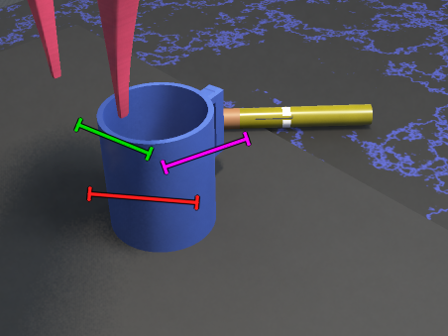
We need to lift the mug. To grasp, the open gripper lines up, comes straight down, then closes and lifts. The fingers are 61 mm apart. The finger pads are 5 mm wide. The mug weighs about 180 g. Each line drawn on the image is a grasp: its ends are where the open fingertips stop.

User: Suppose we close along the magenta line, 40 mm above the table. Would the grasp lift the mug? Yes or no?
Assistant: Yes
